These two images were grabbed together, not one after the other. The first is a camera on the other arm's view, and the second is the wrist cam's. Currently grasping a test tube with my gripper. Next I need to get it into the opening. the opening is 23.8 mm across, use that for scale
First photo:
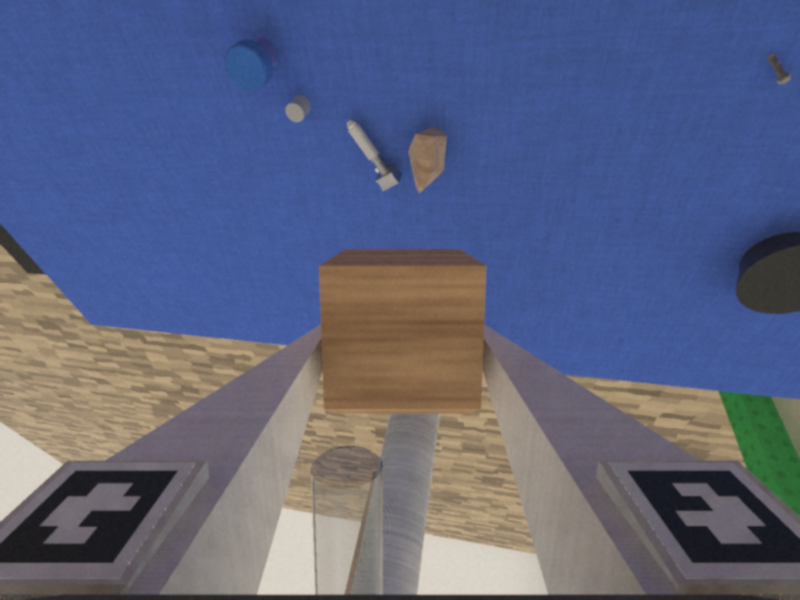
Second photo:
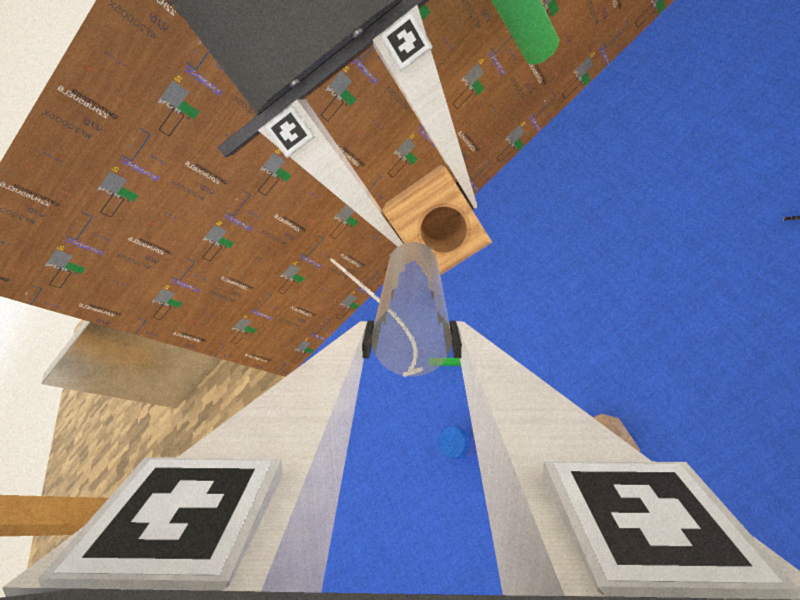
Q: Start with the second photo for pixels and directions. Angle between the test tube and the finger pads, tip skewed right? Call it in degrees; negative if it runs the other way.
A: 0

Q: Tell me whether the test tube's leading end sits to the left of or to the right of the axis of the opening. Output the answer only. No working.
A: Left

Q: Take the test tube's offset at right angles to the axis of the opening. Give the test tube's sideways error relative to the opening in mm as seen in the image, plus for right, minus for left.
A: -15.6 mm

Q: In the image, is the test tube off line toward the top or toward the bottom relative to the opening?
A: Toward the bottom

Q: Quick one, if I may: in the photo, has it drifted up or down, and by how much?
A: Down, 11.1 mm
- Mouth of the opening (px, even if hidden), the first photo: (408, 378)
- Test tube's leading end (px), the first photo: (347, 463)
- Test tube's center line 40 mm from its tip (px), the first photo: (348, 571)
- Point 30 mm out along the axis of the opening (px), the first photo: (407, 468)
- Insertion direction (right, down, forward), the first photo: [0.00, -0.98, -0.19]
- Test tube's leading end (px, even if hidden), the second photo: (413, 265)
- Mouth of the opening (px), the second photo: (443, 230)
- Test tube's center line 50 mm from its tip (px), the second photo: (412, 303)
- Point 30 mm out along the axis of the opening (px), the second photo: (448, 242)
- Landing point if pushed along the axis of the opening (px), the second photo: (413, 251)
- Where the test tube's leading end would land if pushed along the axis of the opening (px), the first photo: (344, 377)
